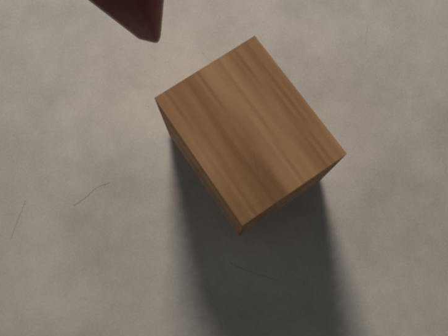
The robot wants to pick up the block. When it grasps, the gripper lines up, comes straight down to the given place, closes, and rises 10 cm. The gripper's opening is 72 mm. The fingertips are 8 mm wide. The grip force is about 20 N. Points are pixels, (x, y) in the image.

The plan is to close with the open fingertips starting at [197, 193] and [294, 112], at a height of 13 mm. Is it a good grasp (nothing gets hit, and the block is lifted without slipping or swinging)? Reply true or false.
true
